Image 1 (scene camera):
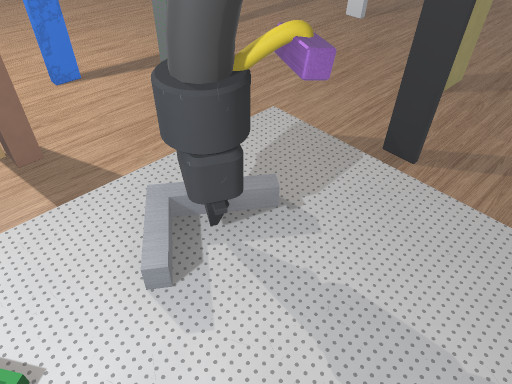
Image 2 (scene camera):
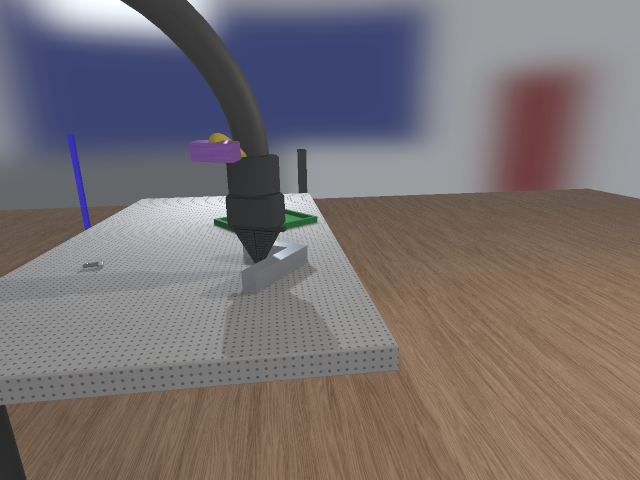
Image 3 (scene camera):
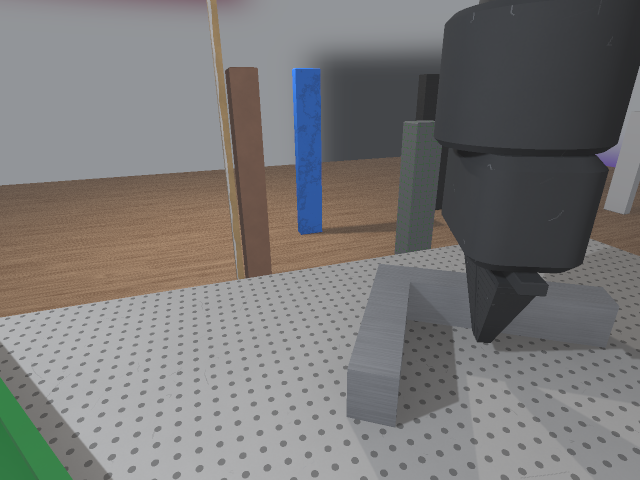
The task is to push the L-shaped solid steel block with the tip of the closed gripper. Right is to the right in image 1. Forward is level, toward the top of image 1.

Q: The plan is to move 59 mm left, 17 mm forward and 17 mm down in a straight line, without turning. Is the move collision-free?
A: No.
